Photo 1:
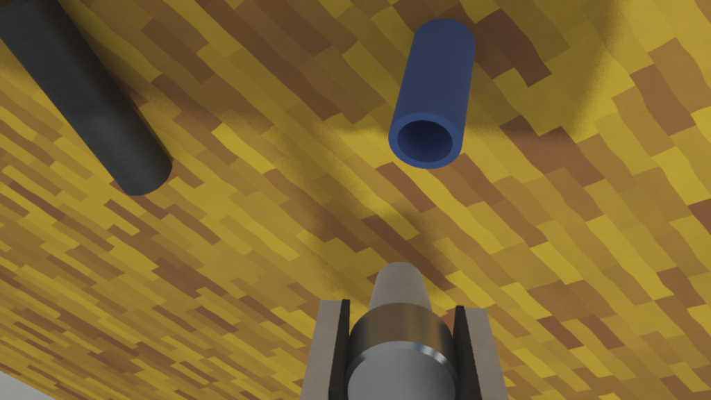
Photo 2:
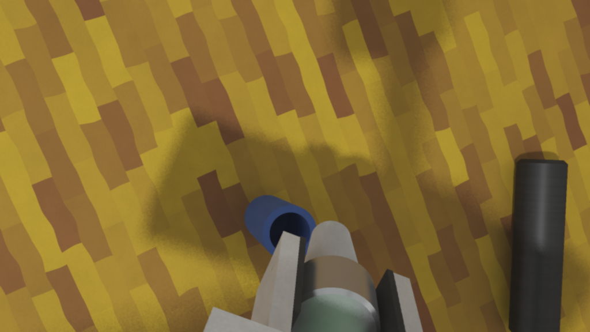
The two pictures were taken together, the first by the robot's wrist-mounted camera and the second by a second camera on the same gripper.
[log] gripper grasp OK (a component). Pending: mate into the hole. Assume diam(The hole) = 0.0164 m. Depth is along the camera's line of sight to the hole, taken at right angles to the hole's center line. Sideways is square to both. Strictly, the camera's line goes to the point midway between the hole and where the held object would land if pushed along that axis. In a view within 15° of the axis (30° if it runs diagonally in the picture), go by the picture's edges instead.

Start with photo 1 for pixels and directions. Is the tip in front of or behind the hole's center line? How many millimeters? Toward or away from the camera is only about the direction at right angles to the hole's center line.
Behind, 6 mm

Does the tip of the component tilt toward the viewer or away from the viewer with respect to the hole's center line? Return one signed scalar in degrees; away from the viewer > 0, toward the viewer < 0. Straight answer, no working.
+26

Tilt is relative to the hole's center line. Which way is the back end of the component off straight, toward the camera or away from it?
Toward the camera, by 26°.

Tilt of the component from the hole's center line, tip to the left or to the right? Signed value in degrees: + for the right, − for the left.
-6

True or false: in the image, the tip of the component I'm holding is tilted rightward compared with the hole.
False
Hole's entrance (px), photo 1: (424, 141)
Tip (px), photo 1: (399, 282)
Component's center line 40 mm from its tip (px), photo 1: (401, 386)
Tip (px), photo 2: (330, 238)
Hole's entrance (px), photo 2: (290, 233)
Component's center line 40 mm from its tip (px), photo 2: (331, 324)
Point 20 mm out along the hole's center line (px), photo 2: (302, 241)
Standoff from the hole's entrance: 47 mm
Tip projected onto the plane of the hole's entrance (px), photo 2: (294, 218)
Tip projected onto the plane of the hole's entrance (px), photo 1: (424, 156)
